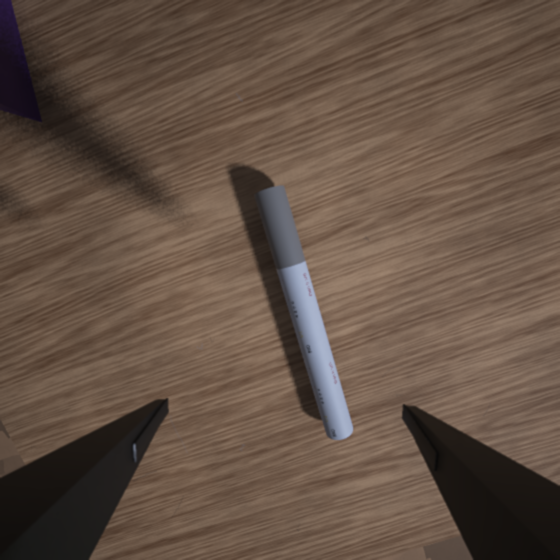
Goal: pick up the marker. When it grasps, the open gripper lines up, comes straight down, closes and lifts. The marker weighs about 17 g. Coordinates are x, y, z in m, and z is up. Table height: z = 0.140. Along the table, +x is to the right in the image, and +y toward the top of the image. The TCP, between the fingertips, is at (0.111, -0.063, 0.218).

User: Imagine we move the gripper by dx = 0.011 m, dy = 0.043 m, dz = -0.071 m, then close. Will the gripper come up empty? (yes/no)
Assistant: no
